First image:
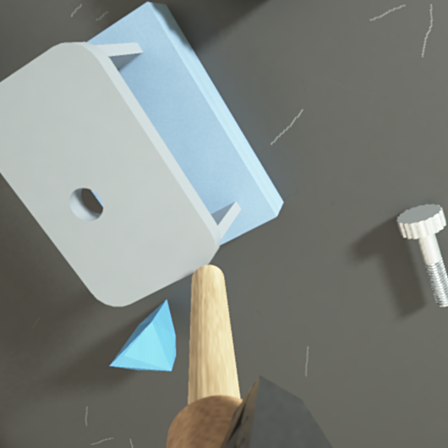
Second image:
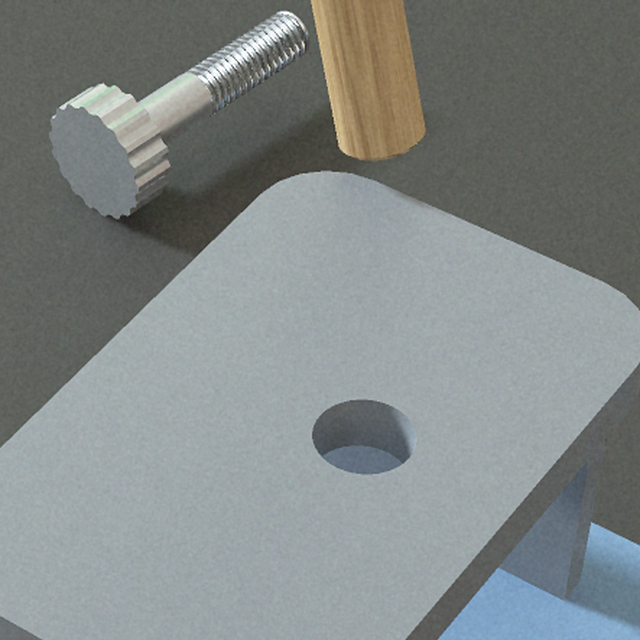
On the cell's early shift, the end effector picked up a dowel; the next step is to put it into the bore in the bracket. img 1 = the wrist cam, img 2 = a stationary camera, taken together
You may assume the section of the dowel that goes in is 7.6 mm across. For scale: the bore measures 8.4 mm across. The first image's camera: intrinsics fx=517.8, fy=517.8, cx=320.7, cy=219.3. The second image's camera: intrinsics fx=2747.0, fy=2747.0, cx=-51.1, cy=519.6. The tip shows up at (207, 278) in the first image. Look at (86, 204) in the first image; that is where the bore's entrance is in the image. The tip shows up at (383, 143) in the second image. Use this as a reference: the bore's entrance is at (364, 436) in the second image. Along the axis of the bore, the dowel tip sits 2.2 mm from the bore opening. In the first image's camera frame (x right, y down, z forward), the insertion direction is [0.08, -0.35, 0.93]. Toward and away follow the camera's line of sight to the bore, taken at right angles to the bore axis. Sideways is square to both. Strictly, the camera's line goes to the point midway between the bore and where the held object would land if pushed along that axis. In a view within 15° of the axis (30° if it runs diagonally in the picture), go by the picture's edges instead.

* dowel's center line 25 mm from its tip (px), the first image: (210, 324)
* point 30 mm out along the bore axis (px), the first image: (5, 256)
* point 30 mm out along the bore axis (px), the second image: (391, 150)
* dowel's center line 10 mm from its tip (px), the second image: (364, 40)
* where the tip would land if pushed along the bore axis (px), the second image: (381, 161)
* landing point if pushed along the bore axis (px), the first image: (210, 274)
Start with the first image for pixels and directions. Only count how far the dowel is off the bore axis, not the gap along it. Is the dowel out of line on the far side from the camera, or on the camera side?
On the camera side, 8.7 mm.
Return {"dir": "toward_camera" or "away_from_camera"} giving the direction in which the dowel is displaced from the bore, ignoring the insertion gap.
{"dir": "toward_camera"}
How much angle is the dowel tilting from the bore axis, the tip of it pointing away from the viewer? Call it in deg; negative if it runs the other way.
+16
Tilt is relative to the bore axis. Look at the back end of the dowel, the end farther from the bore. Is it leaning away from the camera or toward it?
Toward it
